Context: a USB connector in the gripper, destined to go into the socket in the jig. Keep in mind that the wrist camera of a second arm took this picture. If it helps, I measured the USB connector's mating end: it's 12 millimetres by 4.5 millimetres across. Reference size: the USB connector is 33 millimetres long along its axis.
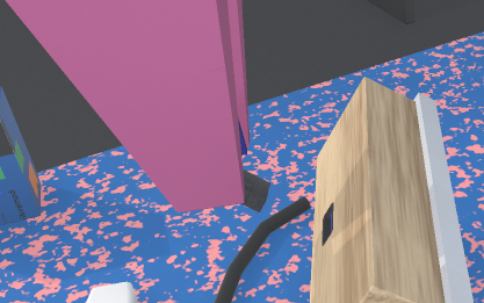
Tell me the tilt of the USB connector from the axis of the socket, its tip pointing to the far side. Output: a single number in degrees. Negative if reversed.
-5
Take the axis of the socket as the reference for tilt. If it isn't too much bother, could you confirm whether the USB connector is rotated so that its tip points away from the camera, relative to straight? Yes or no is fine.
No
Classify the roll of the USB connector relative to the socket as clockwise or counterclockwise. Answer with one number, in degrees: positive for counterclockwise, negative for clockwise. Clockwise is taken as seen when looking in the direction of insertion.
+11
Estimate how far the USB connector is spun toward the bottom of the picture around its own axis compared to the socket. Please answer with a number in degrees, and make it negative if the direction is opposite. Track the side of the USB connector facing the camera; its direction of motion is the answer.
-11
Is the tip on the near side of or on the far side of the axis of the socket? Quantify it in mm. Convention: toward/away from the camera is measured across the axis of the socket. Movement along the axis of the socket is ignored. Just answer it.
0.0 mm
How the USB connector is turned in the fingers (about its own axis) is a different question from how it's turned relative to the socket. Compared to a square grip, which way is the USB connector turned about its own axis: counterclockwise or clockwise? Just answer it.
counterclockwise
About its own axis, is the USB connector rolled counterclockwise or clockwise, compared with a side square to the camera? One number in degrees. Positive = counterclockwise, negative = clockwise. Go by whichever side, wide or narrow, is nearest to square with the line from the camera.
-23
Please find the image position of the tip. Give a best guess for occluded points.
[265, 197]
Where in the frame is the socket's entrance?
[327, 223]
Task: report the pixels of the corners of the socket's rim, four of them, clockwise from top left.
[332, 204], [331, 231], [323, 243], [324, 216]
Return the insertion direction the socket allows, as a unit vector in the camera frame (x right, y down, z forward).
[0.88, 0.35, 0.31]
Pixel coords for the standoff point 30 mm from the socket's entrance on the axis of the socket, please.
[226, 181]
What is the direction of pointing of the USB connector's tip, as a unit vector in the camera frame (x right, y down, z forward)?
[0.88, 0.42, 0.24]
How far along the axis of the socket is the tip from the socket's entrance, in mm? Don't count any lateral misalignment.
18.9 mm
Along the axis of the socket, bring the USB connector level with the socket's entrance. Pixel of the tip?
[327, 223]
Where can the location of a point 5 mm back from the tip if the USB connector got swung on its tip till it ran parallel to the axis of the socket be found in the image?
[248, 190]
